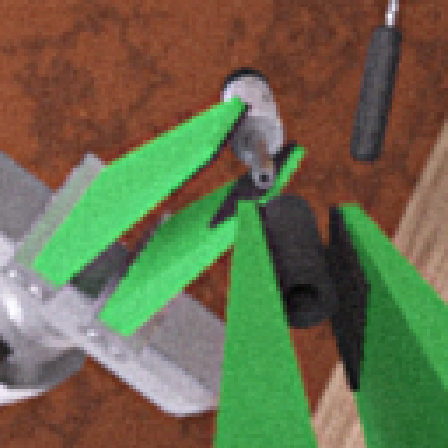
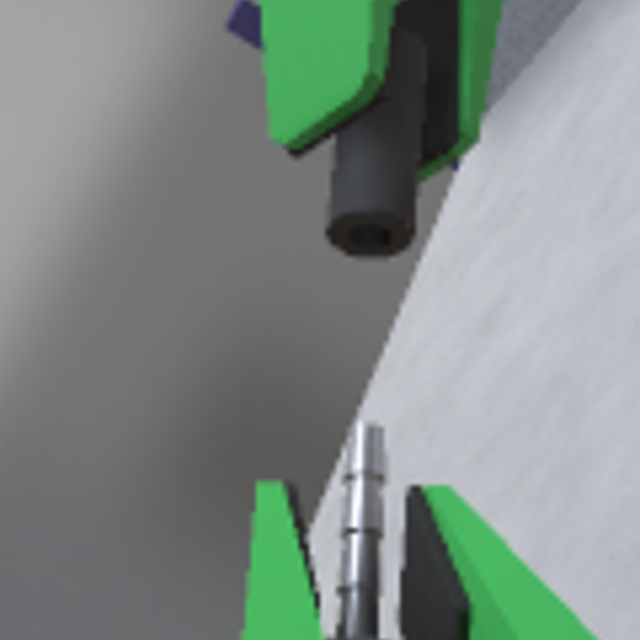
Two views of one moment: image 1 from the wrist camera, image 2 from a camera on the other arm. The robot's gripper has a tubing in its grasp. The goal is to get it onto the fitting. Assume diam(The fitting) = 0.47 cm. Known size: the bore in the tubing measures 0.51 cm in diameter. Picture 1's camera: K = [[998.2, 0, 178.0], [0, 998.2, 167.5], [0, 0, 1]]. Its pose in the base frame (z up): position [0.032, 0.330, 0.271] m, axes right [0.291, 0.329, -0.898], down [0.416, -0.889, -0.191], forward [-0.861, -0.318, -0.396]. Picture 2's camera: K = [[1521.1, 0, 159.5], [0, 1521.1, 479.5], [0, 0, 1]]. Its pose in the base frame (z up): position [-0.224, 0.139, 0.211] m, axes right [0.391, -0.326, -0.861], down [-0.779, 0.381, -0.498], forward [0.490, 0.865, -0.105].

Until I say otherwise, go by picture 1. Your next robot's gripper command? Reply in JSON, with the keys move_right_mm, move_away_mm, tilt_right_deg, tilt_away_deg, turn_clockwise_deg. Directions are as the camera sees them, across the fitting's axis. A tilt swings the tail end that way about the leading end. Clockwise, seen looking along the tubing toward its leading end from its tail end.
{"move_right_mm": -2.0, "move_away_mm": 2.0, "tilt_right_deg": 1, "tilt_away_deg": -2, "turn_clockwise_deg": 0}
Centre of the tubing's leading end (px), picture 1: [285, 219]
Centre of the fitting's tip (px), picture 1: [264, 178]
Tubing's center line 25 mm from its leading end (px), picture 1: [301, 291]
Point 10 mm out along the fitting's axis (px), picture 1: [268, 196]
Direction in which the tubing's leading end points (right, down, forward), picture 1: [0.01, -0.37, 0.93]
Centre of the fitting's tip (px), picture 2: [367, 430]
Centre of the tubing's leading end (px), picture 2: [370, 236]
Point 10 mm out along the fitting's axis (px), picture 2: [370, 350]
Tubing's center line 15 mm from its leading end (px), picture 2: [378, 132]
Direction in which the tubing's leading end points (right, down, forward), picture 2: [-0.13, 0.91, -0.40]
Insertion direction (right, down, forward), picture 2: [-0.10, 0.90, -0.43]
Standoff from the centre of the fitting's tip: 27.1 mm
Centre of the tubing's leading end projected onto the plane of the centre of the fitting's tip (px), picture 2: [360, 442]
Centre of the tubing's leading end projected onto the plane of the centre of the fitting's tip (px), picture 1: [272, 166]

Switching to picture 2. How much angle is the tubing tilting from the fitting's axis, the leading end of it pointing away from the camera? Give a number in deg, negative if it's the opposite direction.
2
